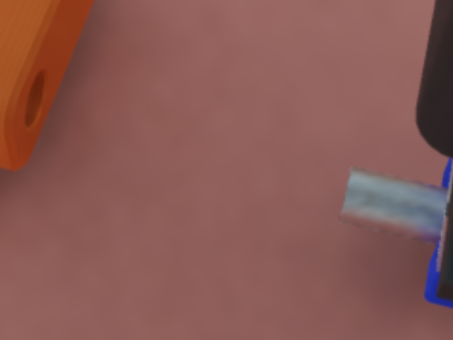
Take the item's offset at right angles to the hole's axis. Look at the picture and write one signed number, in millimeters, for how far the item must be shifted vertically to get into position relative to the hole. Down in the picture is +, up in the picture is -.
-4.1 mm
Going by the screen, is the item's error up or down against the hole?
The error is down on the screen.
